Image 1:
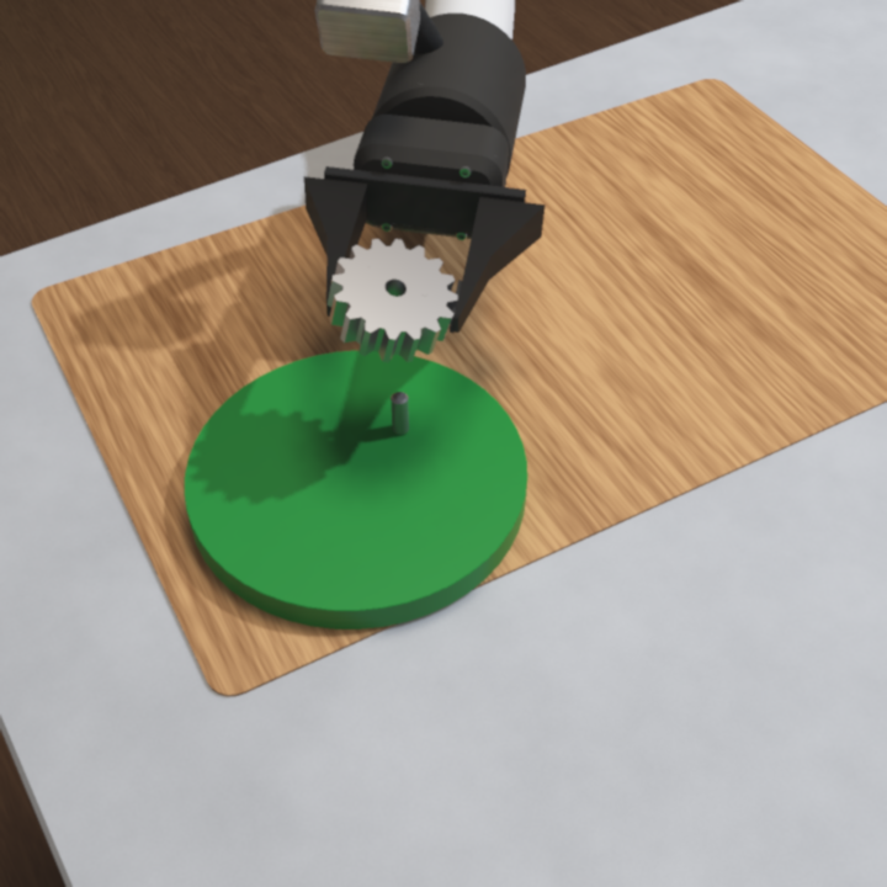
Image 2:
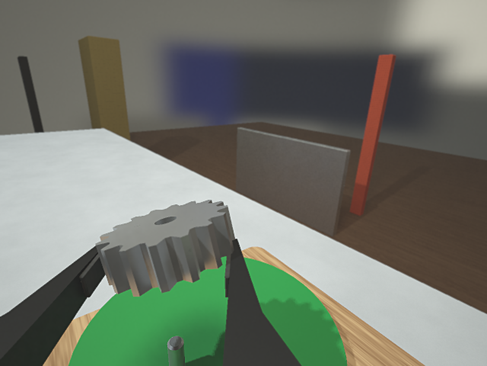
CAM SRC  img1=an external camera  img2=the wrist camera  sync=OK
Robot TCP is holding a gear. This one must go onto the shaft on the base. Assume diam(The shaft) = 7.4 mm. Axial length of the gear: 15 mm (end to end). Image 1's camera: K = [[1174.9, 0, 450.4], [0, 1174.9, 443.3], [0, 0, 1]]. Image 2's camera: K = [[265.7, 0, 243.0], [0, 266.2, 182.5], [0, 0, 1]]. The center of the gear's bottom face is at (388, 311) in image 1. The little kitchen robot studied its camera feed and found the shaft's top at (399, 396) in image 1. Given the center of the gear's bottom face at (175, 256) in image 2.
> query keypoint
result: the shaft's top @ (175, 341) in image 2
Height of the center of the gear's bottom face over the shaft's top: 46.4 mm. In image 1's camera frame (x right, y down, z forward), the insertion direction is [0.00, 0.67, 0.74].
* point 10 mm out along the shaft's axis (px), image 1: (398, 379)
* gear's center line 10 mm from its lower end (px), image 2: (169, 233)
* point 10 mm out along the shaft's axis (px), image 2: (174, 324)
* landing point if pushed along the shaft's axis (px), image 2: (181, 343)
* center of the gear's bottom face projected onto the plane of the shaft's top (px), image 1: (393, 394)
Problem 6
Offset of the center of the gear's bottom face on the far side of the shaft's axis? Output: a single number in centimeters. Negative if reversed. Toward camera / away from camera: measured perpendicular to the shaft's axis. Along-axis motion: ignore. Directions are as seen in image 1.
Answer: 0.1
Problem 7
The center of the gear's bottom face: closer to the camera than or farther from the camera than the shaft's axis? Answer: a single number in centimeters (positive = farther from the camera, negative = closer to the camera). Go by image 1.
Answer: 0.1
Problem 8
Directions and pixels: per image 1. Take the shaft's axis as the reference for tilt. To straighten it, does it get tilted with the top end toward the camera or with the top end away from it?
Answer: Top away
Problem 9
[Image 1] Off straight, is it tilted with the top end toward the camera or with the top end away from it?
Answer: Top toward
